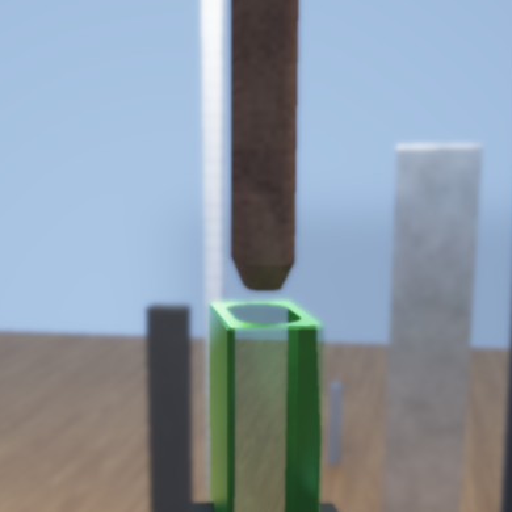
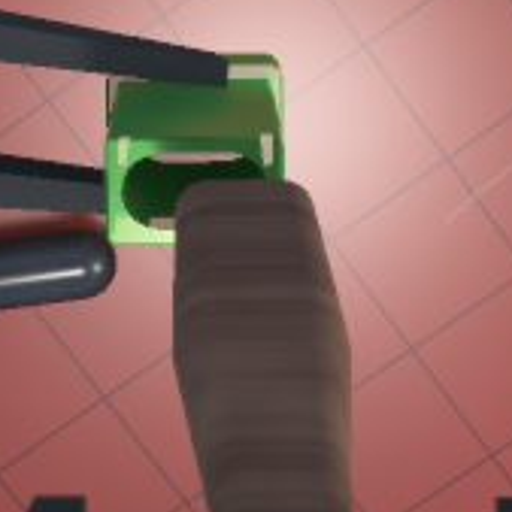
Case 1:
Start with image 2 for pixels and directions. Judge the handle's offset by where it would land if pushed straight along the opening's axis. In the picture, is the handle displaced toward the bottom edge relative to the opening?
Yes

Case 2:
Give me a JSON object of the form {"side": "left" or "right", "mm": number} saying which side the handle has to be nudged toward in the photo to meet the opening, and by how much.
{"side": "left", "mm": 5.5}

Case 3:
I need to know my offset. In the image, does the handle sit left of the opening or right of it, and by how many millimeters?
Right of it, 5.5 mm

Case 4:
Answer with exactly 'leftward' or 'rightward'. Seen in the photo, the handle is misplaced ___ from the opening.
rightward
